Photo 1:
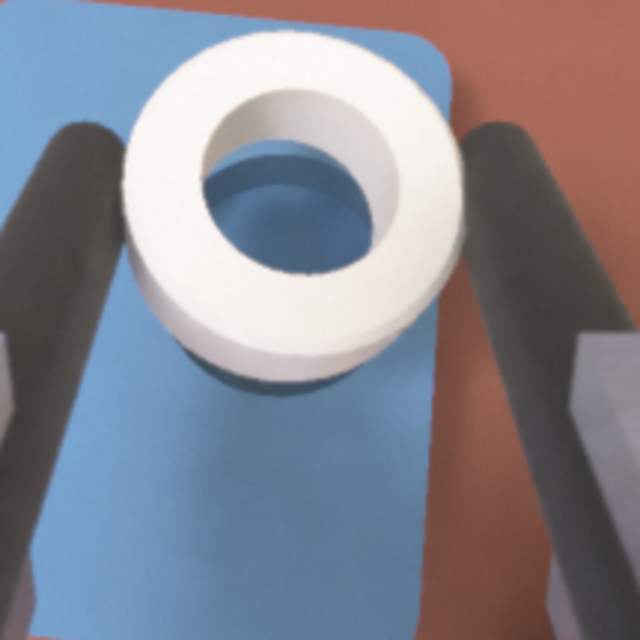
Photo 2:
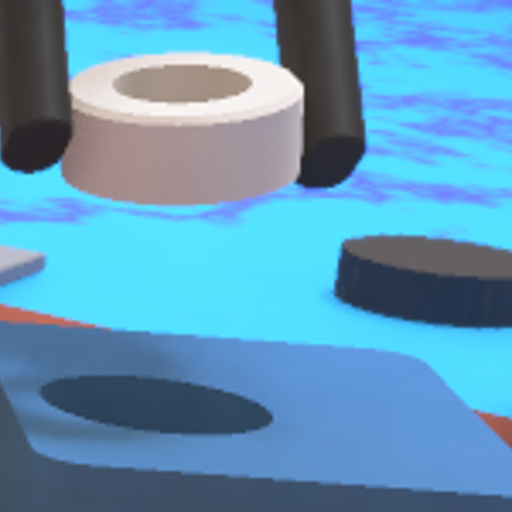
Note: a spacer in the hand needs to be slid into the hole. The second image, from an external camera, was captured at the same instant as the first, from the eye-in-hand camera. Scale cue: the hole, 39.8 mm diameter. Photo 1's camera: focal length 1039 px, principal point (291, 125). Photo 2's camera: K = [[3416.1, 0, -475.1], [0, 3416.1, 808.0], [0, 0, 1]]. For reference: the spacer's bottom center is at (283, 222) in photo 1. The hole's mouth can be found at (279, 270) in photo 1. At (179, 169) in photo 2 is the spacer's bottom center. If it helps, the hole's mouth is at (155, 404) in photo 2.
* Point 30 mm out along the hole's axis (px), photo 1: (277, 225)
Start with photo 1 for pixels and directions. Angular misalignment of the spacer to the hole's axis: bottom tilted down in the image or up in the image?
Down
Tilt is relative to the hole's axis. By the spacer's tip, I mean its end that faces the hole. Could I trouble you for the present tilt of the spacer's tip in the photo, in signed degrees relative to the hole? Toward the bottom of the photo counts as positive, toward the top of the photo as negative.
+6°
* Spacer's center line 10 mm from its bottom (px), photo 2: (181, 110)
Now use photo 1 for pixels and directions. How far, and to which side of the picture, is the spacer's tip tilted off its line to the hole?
8° to the left
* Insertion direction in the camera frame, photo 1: [0.00, 0.34, 0.94]
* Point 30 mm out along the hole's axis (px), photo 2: (180, 230)
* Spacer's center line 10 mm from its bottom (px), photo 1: (295, 193)
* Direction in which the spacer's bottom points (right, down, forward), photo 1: [-0.14, 0.43, 0.89]
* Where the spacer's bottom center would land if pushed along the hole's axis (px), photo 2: (147, 400)
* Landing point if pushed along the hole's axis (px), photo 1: (285, 283)
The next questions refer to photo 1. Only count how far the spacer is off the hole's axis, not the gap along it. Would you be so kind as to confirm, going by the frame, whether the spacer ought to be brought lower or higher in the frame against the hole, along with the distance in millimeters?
Higher, 2 mm
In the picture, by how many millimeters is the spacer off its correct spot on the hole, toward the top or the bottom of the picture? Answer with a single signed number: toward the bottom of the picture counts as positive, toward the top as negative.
+2 mm
